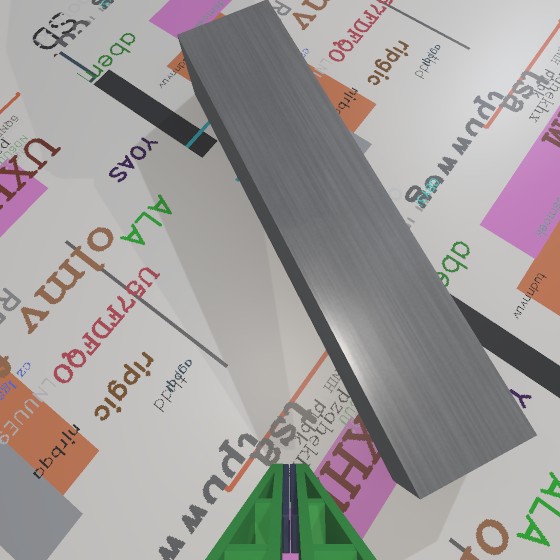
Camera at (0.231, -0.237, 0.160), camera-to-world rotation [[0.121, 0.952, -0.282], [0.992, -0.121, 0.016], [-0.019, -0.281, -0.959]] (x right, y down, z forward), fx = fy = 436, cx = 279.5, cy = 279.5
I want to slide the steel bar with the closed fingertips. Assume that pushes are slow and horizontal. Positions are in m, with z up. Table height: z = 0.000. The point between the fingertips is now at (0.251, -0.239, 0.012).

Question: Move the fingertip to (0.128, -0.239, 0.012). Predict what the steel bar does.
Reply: It slides, and turns clockwise by about 10° (seen from above).
